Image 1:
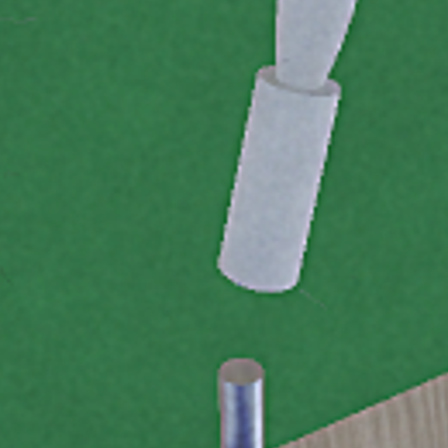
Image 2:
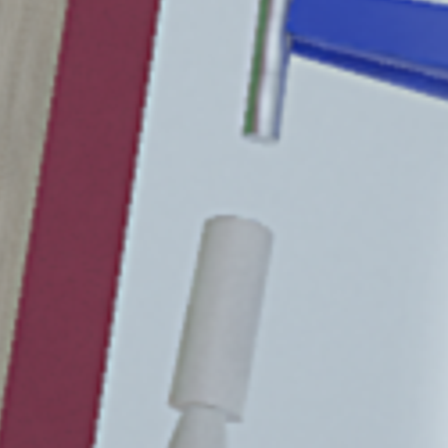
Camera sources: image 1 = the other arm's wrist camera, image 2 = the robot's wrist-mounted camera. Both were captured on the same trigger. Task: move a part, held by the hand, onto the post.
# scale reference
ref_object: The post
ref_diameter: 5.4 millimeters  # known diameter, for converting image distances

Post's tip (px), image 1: [241, 371]
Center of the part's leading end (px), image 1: [257, 272]
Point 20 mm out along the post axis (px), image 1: [239, 225]
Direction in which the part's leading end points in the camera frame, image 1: [-0.18, 0.94, 0.28]
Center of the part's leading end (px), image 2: [239, 228]
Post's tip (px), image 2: [260, 139]
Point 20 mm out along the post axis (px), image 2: [242, 285]
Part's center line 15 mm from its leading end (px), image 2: [218, 338]
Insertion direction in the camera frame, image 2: [0.15, -0.95, 0.27]
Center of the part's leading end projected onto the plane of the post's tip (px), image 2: [250, 135]
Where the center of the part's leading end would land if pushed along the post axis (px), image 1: [258, 363]
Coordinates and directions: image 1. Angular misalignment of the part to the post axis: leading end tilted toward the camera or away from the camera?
Toward
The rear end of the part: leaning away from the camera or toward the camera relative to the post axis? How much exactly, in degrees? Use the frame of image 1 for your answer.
4° away
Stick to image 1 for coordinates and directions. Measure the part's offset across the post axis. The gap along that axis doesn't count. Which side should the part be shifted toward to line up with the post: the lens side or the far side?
the lens side
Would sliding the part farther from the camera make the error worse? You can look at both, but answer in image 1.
Yes
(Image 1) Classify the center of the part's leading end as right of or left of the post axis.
Right
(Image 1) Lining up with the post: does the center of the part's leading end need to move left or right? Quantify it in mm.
2 mm left
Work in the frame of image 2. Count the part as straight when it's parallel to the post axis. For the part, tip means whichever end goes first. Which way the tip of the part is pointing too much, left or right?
It points too much to the right.
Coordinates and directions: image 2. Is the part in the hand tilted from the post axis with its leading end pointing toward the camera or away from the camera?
Away
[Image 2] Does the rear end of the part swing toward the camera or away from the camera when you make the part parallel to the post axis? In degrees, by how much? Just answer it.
12° away
